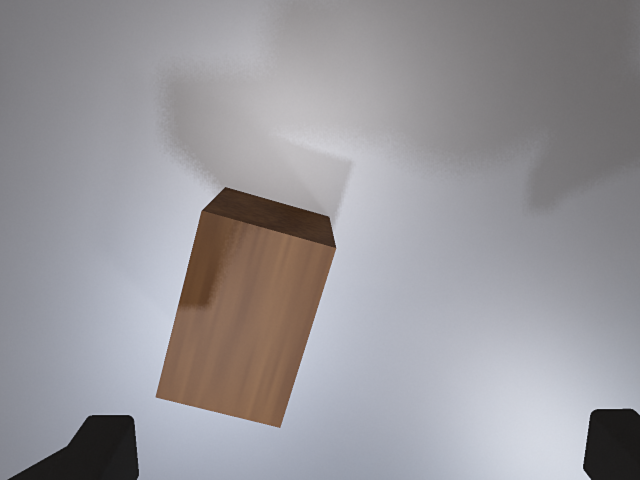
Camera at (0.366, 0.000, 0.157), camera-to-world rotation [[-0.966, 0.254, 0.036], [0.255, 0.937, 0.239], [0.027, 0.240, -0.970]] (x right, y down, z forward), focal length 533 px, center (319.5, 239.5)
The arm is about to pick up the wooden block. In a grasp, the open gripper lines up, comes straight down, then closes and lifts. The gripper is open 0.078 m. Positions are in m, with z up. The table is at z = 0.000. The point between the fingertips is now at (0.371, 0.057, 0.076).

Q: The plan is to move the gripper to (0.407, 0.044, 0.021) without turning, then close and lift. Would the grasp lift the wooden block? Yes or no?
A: Yes

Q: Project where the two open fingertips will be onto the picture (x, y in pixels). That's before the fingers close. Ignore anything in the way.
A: (52, 312) and (343, 310)

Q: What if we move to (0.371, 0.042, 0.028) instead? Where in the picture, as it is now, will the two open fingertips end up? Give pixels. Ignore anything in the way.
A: (174, 277) and (481, 275)

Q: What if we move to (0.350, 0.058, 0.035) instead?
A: (269, 326) and (582, 323)
